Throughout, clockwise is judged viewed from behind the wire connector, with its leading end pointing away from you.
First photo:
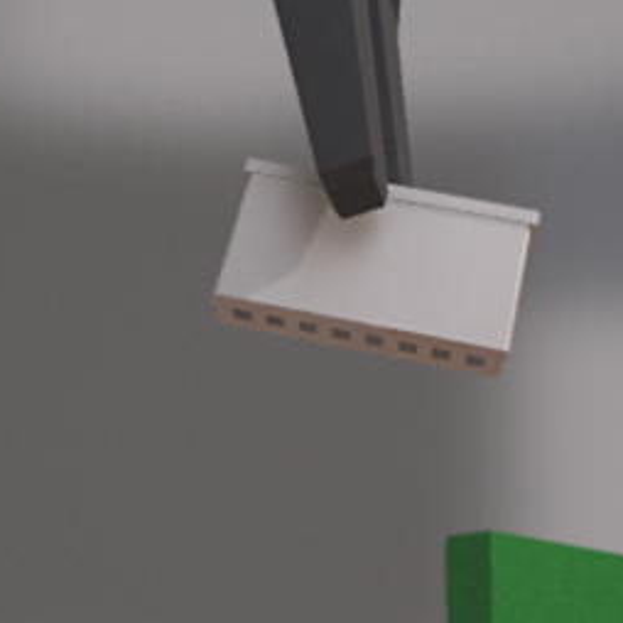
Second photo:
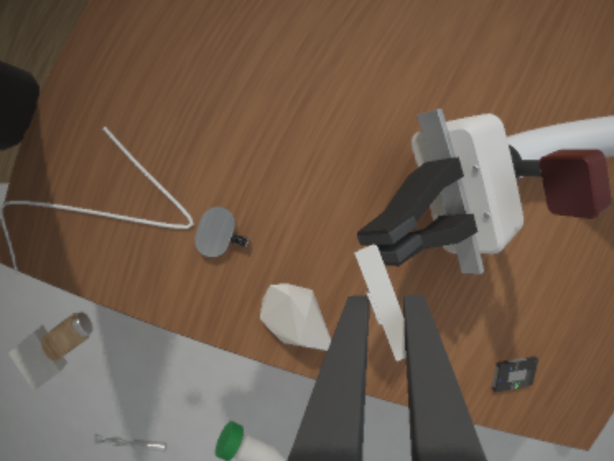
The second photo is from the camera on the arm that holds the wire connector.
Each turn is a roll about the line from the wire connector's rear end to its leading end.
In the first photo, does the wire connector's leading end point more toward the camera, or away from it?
Toward
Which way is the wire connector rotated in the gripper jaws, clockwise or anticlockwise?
Anticlockwise
